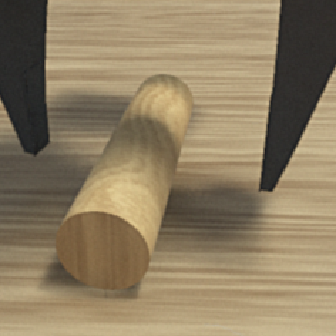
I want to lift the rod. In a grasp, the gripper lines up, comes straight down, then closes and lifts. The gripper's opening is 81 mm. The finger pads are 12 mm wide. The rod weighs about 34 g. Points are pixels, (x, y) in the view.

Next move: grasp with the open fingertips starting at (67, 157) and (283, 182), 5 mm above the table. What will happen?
It's held firmly, and lifts cleanly.
